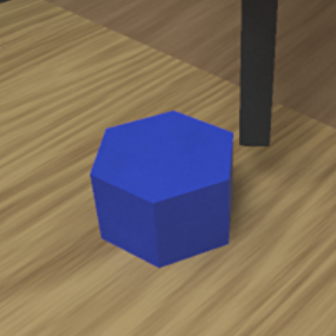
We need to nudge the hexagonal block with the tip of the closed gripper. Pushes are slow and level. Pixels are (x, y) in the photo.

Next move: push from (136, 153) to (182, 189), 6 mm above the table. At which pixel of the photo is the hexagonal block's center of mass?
(166, 185)

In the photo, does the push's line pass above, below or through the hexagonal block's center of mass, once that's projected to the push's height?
Above it

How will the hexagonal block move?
It slides, and turns clockwise by about 30° (seen from above).
